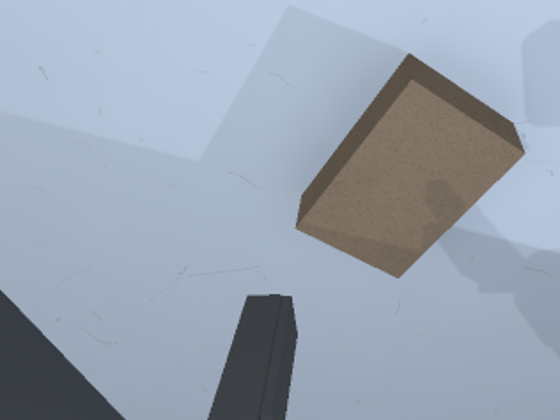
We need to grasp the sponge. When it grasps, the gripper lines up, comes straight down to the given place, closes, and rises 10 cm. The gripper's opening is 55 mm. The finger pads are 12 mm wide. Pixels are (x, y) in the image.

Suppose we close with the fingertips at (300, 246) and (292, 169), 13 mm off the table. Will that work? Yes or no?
No
